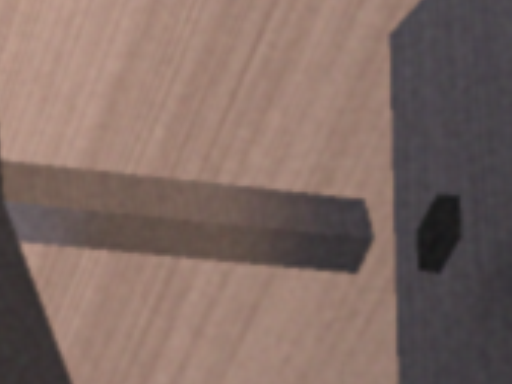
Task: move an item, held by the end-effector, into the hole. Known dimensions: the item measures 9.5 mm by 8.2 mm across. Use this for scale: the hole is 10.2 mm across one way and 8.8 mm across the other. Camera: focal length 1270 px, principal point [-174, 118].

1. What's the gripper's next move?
Swing the item's tail end 8° up in the image and 11° away from the camera, pivoting on its tip. Move the item 2.7 mm up in the image. Then slide it straight in.
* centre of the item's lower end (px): [352, 235]
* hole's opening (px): [438, 233]
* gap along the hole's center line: 8.9 mm
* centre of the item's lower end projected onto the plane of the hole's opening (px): [430, 256]
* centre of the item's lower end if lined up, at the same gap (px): [360, 212]
